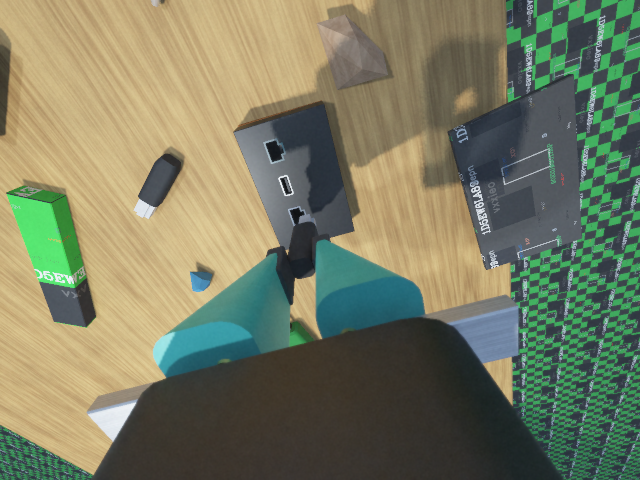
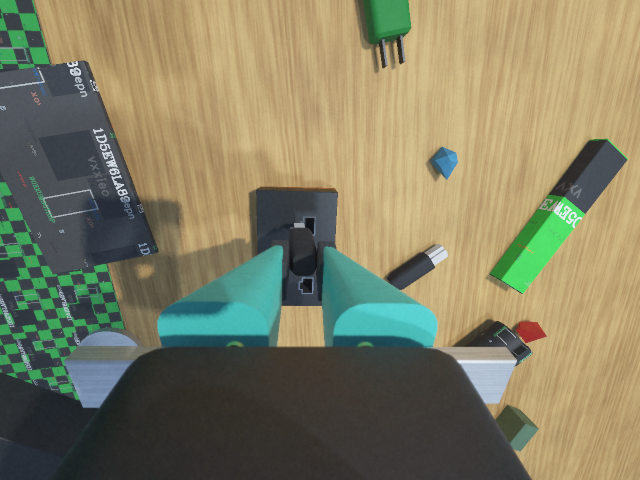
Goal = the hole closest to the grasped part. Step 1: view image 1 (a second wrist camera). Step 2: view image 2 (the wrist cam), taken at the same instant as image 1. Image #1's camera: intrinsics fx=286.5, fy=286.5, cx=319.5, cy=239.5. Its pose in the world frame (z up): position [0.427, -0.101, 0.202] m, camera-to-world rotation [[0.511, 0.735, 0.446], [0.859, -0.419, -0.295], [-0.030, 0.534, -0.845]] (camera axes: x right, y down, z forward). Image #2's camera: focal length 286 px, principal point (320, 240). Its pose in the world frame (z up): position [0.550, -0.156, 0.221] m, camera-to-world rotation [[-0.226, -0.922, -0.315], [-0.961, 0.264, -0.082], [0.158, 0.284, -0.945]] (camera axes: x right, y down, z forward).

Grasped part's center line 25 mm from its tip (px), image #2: (300, 244)
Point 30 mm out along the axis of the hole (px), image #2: (309, 237)

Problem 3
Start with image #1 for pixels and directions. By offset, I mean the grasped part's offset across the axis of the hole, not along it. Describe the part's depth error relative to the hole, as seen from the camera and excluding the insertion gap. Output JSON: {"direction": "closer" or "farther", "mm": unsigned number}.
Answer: {"direction": "closer", "mm": 1.9}

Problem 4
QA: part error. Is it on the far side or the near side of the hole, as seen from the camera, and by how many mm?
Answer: Near side, 1.9 mm
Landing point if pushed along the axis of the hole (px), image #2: (299, 226)
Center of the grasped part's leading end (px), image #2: (298, 231)

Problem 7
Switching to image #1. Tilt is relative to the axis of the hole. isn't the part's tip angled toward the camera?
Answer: no
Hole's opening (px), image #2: (309, 226)

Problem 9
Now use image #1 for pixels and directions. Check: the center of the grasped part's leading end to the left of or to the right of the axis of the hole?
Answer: Right

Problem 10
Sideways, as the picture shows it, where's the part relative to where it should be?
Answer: Too far right
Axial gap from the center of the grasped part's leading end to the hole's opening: 14.5 mm

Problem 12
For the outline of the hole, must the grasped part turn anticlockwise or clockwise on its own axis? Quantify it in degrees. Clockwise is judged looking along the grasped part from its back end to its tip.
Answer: 0°
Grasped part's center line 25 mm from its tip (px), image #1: (305, 240)

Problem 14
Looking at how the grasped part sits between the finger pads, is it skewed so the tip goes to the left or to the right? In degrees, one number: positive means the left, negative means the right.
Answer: -4
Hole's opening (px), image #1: (296, 216)
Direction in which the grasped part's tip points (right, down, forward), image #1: [0.01, -0.48, 0.88]

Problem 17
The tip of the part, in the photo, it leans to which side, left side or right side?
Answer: right

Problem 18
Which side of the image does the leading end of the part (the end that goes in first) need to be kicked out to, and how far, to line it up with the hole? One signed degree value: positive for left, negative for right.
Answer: 5°
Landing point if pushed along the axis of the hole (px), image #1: (306, 213)
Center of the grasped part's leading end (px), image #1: (307, 222)

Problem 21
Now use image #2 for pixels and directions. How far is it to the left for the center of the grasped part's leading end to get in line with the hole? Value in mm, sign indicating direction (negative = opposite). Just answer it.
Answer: -7.1
